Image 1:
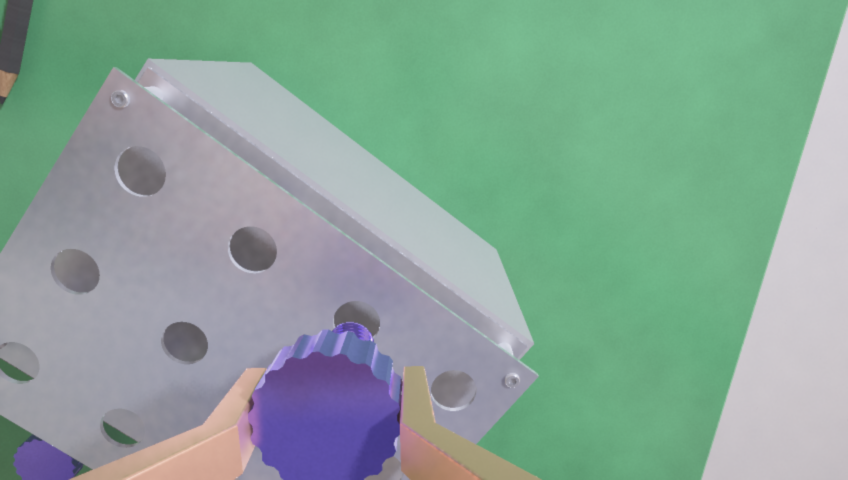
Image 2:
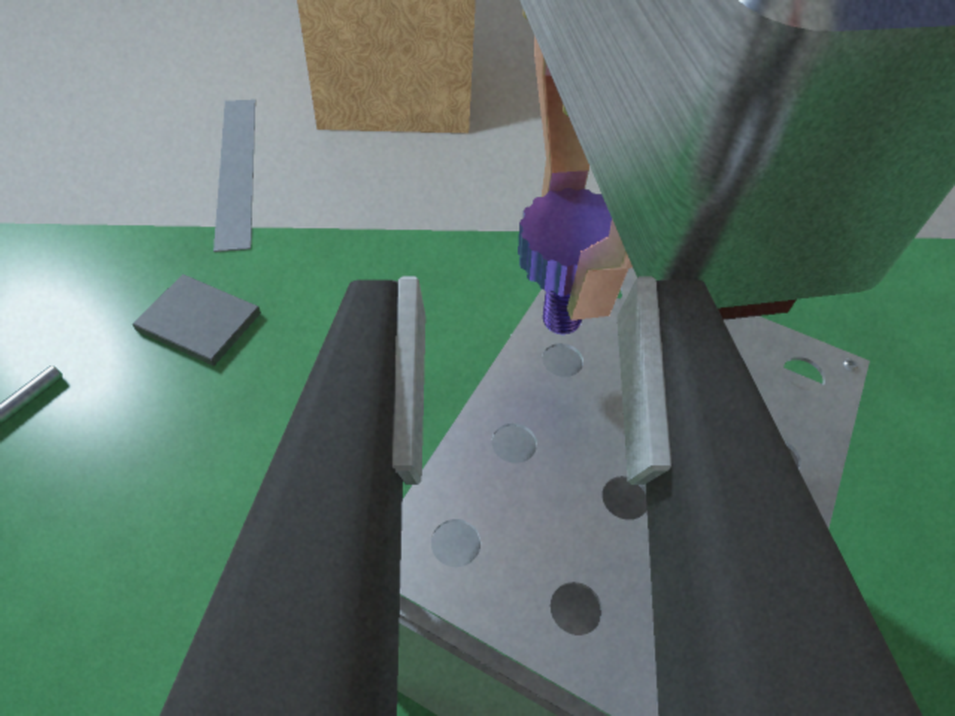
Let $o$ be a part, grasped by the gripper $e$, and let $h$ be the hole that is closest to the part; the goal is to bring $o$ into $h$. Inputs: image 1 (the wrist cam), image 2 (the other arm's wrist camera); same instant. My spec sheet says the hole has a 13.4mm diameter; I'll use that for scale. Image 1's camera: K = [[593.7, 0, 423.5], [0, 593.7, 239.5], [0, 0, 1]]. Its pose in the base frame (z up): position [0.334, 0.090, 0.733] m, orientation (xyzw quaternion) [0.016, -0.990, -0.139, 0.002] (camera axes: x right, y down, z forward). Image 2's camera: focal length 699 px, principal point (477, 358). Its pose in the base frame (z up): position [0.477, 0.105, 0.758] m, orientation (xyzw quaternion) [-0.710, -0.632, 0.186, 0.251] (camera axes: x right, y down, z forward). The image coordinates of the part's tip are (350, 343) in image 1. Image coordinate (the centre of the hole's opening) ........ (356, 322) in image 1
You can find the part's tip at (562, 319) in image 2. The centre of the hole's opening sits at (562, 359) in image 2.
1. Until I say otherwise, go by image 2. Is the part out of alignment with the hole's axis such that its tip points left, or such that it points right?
Right

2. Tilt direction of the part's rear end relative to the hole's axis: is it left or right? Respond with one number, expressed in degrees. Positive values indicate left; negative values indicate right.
+3

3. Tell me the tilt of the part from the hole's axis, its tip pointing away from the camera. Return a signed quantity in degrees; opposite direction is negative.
+2

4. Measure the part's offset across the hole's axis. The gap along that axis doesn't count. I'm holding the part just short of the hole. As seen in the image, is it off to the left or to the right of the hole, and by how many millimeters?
To the left, 3.2 mm

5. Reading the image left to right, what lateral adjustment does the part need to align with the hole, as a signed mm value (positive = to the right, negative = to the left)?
+3.2 mm
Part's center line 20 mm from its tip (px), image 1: (339, 379)
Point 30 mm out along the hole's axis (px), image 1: (342, 375)
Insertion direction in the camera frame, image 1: [0.00, -0.28, 0.96]
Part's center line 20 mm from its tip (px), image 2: (568, 274)
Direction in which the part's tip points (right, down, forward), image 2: [0.01, 0.58, 0.82]
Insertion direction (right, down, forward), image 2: [-0.05, 0.59, 0.81]
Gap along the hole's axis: 19.7 mm
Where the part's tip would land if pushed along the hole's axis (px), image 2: (552, 358)
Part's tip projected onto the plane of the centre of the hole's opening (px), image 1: (359, 312)
